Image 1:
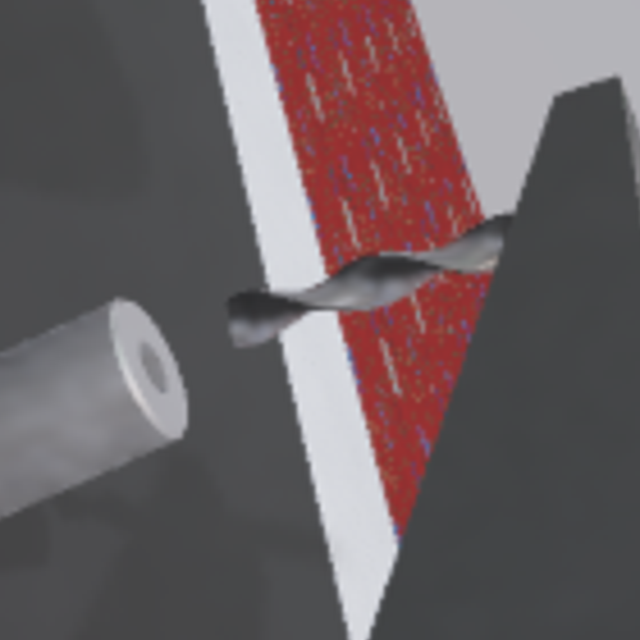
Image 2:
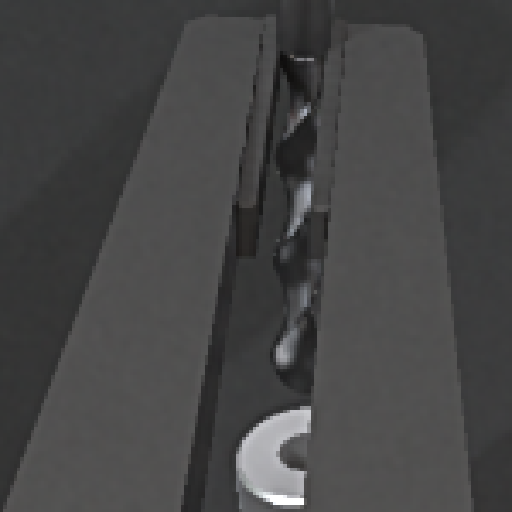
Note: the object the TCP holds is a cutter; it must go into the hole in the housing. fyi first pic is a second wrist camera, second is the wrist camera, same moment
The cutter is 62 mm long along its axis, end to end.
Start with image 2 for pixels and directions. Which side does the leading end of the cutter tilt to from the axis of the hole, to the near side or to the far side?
far side
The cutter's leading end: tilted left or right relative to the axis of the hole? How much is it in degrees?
left, 5 degrees
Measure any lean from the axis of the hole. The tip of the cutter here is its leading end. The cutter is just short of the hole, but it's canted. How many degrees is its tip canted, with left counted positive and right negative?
+5°
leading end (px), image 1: [233, 323]
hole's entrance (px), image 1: [153, 366]
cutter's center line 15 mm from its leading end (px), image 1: [415, 268]
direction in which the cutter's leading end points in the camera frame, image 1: [-0.93, 0.29, 0.22]
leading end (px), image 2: [294, 379]
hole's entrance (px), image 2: [304, 451]
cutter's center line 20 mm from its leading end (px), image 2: [299, 191]
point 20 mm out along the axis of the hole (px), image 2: [288, 253]
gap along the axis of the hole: 7 mm
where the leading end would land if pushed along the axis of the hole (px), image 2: [299, 449]
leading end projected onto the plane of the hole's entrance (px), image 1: [151, 360]
